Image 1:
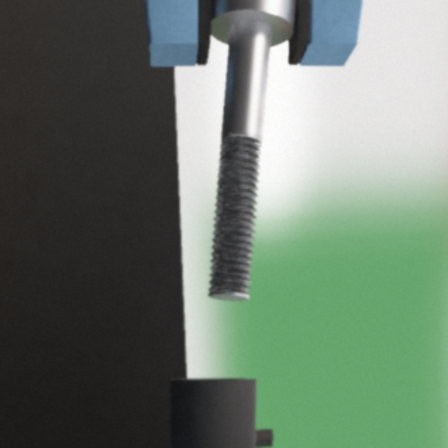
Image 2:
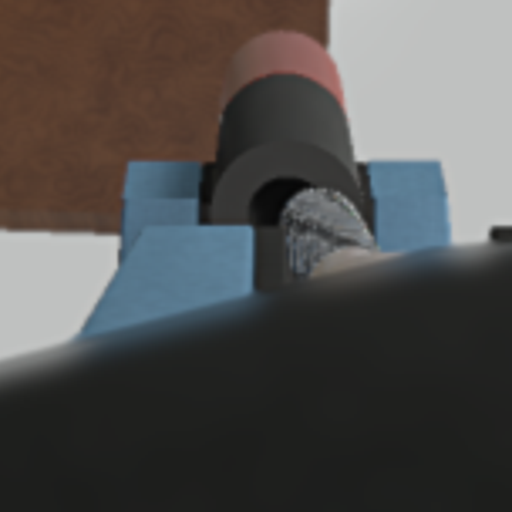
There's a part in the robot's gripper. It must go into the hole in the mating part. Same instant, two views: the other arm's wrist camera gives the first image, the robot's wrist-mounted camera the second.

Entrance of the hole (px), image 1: [213, 379]
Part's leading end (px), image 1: [228, 297]
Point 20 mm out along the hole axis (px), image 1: [214, 228]
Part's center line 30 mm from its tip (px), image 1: [247, 73]
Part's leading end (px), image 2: [317, 227]
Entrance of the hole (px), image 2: [287, 214]
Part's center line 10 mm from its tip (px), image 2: [333, 256]
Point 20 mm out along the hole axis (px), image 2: [290, 291]
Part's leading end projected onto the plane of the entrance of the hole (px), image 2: [314, 188]
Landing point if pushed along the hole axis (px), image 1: [227, 378]

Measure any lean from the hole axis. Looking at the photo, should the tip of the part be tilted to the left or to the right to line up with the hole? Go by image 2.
To the right.

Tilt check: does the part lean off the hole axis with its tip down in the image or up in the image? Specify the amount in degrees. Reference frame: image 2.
Down, 4°

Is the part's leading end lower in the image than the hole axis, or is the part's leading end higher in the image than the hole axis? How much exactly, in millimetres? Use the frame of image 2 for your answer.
Higher, 2.1 mm

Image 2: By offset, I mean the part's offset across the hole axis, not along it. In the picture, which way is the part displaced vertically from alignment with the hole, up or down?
Up

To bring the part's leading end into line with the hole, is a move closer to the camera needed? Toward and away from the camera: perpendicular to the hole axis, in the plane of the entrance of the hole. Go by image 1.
Yes
